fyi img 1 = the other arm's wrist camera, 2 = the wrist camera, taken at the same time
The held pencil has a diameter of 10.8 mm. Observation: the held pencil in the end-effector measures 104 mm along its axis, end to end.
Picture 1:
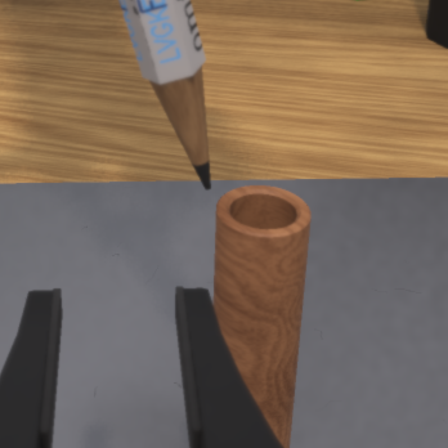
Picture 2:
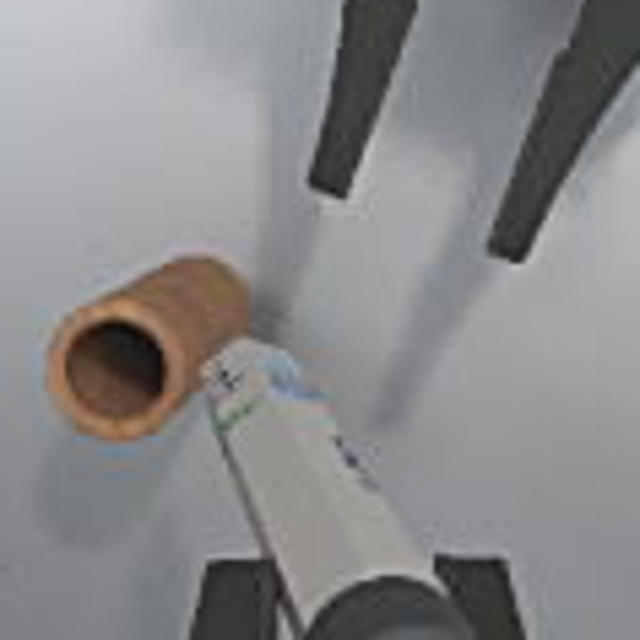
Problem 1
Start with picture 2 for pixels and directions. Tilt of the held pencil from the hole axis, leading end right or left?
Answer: Left
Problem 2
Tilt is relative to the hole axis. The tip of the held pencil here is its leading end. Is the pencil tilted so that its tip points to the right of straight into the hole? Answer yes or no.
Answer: no
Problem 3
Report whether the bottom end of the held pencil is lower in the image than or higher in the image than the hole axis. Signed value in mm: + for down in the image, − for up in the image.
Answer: -6.5
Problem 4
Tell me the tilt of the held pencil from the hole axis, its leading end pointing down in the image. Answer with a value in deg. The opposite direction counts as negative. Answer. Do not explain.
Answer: -5
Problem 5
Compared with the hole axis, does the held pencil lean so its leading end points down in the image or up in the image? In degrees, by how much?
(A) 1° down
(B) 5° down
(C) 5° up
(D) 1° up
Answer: C
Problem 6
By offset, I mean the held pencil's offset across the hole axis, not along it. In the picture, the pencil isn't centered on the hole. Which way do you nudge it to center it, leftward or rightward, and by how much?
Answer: Leftward, 15.7 mm
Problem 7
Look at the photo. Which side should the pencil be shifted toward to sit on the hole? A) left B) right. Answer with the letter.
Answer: A
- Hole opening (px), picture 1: [263, 208]
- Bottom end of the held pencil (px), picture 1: [208, 188]
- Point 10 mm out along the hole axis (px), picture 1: [265, 164]
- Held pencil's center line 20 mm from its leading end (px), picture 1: [180, 89]
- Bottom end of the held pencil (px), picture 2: [224, 336]
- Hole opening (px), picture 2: [114, 372]
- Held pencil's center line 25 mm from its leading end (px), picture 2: [250, 388]
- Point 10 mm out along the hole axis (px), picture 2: [97, 384]
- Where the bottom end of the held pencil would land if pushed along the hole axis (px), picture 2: [237, 323]
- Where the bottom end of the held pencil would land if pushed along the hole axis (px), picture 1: [206, 244]
